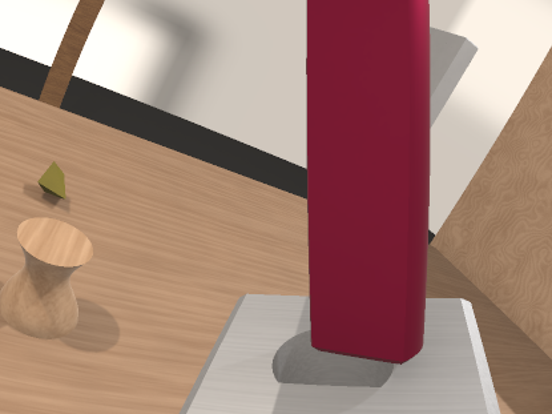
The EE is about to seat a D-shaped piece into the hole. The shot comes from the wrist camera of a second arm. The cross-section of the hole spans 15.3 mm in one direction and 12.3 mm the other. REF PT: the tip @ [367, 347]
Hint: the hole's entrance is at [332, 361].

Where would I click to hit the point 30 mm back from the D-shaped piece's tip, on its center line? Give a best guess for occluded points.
[368, 99]

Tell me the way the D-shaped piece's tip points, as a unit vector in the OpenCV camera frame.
[0.00, 0.98, 0.18]

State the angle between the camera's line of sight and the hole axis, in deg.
51 degrees

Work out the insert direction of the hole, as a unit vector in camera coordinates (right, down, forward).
[0.02, 0.93, 0.37]

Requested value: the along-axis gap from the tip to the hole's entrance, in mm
1.3 mm

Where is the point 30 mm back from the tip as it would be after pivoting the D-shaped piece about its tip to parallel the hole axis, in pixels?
[365, 101]

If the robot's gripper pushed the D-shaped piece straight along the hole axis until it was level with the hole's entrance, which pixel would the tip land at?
[367, 355]

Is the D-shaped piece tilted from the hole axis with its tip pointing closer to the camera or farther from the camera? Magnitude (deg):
closer, 11 degrees

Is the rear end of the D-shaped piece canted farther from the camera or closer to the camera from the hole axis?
farther

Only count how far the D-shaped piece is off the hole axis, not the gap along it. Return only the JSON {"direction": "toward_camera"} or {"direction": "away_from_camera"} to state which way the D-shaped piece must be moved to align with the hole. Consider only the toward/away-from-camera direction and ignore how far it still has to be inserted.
{"direction": "toward_camera"}

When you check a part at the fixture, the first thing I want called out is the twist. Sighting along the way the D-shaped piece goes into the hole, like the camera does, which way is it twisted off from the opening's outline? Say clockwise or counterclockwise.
clockwise

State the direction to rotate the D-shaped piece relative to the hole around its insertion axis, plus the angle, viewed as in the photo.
counterclockwise, 17°

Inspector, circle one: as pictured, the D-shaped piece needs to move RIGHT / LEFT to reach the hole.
Left

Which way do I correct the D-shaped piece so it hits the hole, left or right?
left

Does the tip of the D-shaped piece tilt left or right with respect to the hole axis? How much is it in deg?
left, 1 degree

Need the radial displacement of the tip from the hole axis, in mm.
4.4 mm
